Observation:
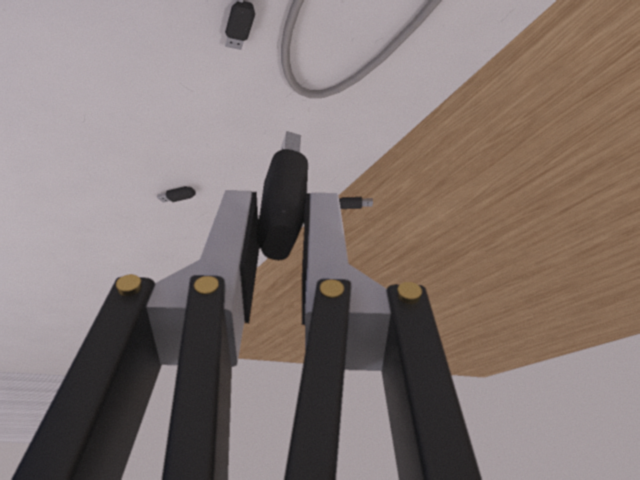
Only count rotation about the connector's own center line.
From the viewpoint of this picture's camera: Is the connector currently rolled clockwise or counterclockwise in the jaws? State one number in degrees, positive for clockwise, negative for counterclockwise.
17

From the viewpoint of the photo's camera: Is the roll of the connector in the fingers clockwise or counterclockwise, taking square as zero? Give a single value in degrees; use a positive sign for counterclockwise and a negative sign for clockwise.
-17

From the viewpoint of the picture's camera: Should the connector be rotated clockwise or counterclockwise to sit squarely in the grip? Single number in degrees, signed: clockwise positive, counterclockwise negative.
-17
